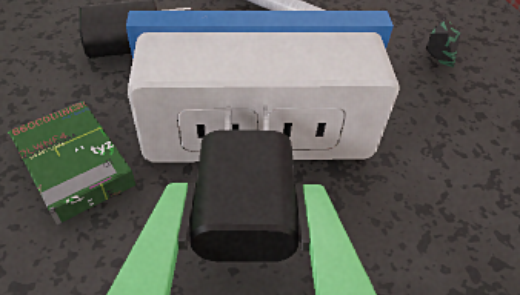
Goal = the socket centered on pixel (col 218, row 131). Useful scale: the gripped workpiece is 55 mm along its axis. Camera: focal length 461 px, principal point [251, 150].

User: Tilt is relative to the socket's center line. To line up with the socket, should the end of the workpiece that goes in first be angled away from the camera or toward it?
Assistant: toward
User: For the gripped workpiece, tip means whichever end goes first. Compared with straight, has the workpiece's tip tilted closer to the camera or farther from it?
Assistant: Farther from the camera.
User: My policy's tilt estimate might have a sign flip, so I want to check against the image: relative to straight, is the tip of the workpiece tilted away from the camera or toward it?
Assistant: The tip is tilted away from the camera.
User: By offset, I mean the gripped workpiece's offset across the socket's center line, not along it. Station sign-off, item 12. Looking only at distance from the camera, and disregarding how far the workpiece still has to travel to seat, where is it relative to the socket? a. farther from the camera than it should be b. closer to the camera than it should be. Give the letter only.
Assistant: b
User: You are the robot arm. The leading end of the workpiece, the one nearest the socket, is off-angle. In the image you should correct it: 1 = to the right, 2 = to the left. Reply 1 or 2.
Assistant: 2
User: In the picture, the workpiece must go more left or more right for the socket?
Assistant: More left
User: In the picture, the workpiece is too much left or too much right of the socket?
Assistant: Too much right
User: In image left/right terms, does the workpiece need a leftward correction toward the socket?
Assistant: Yes
